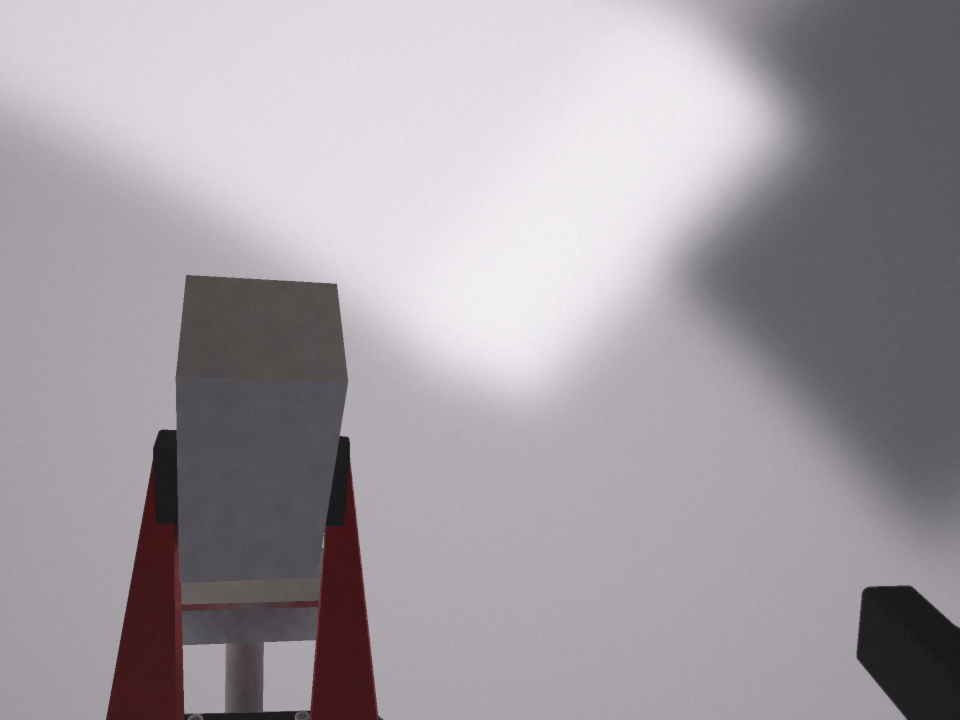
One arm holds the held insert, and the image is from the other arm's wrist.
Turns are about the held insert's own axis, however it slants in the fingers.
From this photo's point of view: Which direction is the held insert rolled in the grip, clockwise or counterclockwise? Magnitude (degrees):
Counterclockwise, 4°
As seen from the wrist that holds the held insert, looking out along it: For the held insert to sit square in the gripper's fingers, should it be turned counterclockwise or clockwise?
Counterclockwise
